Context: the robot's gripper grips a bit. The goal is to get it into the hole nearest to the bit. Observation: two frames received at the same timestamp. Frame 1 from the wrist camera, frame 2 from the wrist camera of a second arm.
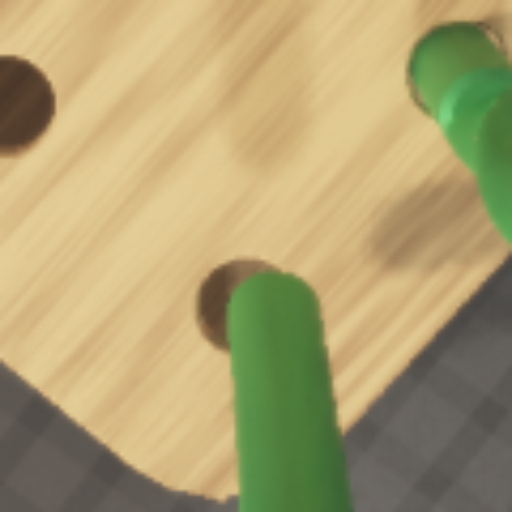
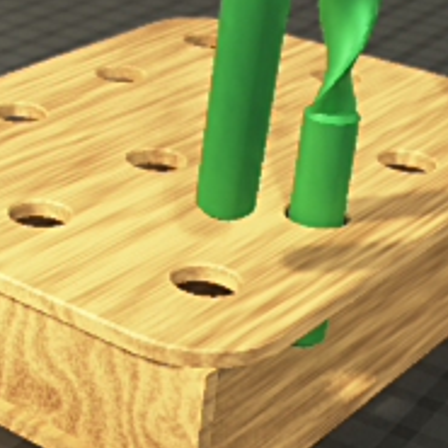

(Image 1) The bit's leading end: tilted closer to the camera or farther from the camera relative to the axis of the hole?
closer
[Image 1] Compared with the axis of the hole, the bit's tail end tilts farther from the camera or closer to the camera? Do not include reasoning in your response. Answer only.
farther
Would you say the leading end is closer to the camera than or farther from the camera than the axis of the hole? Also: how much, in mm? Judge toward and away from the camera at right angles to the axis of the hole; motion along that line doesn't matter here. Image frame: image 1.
3 mm closer
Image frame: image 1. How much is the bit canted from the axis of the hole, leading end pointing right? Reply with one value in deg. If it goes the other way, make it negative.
+1
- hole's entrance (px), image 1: (247, 307)
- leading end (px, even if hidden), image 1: (274, 308)
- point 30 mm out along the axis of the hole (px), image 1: (263, 442)
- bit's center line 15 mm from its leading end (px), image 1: (283, 398)
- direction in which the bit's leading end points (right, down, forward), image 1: [0.00, -0.28, 0.96]
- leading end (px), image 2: (224, 207)
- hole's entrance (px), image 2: (206, 279)
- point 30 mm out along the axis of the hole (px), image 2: (230, 68)
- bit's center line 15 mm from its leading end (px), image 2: (239, 109)
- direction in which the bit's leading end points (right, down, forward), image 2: [-0.02, 0.82, 0.57]
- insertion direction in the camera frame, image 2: [-0.02, 0.90, 0.44]
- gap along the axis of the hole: 9 mm
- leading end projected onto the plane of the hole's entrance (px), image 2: (217, 268)
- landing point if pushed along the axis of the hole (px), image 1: (268, 273)
